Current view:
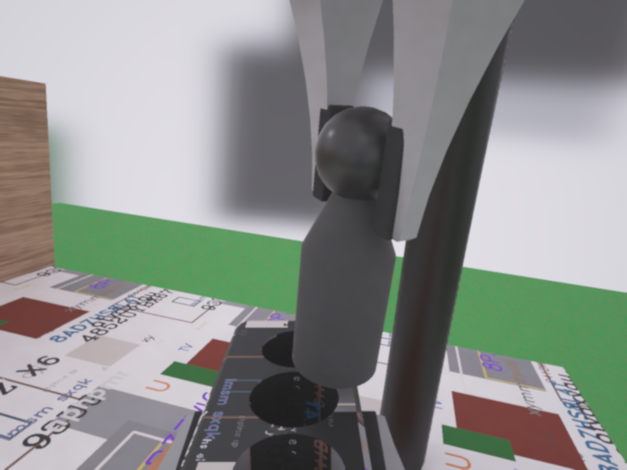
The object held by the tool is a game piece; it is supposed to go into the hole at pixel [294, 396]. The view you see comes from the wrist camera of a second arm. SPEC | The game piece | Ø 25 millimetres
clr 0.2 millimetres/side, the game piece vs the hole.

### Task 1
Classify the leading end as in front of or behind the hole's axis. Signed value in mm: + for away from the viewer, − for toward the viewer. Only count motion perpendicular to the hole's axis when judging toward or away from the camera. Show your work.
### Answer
Leading end at (334, 359), hole at (294, 396)
Gap along the axis ≈ 7.3 mm
Pushed straight in, it lands at (334, 381)
Its miss has a component of 15.2 px away from the viewer
Scale that way ≈ 2.06 px/mm
Offset = 15.2 / 2.06 = 7.4 mm
Answer: +7.4

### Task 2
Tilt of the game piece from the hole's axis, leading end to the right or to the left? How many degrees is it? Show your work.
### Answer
Leading end at (334, 359)
50 mm back along its center line: (355, 199)
If it were straight, that would be at (336, 192)
The difference has a component of 16.7 px to the right
At about 3.85 px/mm, that's 16.7 / 3.85 = 4.3 mm
Its back end leans asin(4.3 / 50) = 5° that way, so its leading end points to the left
Answer: 5° left

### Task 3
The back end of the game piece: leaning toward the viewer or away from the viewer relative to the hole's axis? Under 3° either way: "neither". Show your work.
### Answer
If it were straight, the game piece would be seen about 59° from end-on
It's seen about 52° from end-on
Its back end leans 59 - 52 = 7° toward the viewer, so its leading end points away from the viewer
Answer: Toward

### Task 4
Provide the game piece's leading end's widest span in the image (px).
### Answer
81

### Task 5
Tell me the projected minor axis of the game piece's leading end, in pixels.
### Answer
52

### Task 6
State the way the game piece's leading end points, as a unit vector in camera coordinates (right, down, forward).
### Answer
[-0.09, 0.92, 0.38]
